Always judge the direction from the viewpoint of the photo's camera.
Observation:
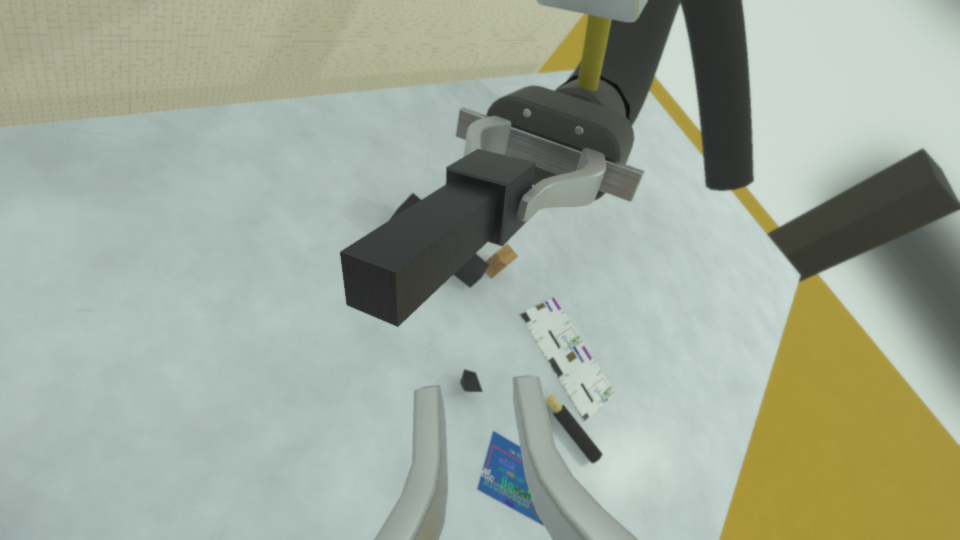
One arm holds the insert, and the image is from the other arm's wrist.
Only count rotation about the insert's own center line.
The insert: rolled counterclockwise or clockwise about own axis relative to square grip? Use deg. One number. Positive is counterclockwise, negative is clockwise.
+7
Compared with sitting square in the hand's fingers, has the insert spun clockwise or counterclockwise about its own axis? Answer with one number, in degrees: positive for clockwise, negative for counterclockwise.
-7
